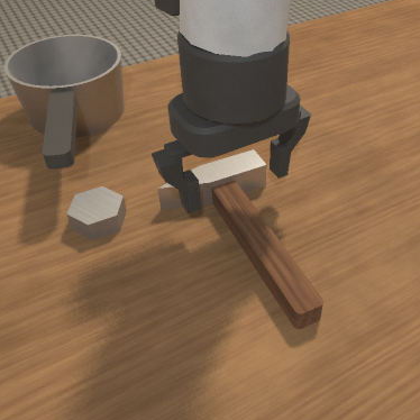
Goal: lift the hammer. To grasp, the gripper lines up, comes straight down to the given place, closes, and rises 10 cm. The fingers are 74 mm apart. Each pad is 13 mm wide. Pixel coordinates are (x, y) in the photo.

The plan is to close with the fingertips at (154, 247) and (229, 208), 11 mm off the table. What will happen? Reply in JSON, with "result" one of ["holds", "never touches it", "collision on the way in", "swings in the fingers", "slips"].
{"result": "collision on the way in"}
